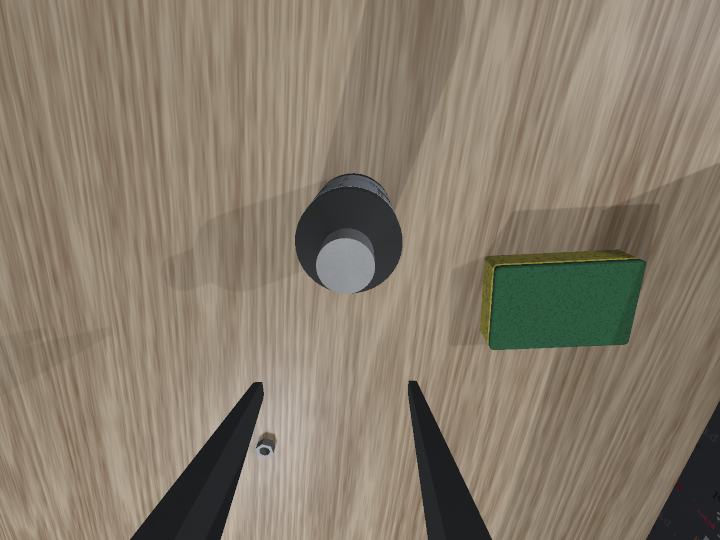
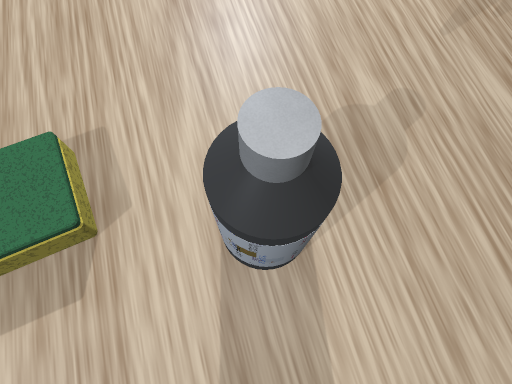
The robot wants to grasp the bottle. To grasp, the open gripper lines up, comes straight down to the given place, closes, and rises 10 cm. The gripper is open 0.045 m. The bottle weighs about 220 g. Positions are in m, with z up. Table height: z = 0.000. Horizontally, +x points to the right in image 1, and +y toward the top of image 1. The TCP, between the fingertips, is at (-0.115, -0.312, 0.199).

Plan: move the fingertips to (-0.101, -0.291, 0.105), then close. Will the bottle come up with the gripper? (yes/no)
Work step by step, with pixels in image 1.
Open fingertips: (330, 242) and (415, 241)
Their height above the table: 0.105 m
Way in: a finger hits the bottle at (326, 261).
Answer: no

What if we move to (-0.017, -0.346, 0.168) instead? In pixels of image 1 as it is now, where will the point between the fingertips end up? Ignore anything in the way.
(577, 410)

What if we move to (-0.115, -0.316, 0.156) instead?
(341, 330)
